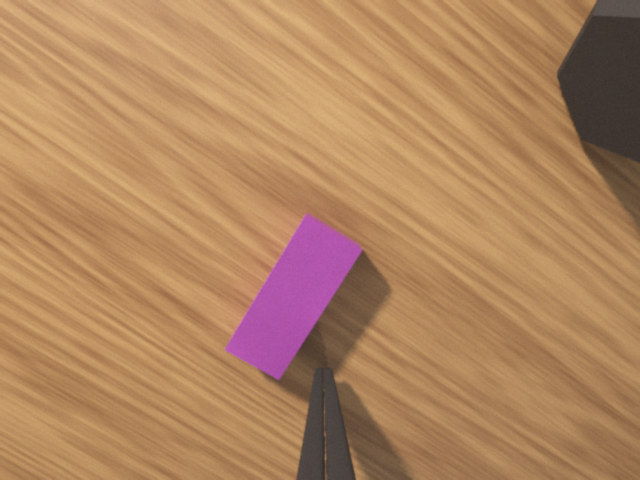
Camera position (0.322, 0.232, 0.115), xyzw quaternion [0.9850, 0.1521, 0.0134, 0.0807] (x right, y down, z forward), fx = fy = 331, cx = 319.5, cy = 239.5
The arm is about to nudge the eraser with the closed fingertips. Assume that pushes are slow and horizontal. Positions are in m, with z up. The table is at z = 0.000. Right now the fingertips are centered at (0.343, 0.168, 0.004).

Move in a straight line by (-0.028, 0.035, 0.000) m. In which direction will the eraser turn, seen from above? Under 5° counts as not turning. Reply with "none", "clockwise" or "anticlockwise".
clockwise
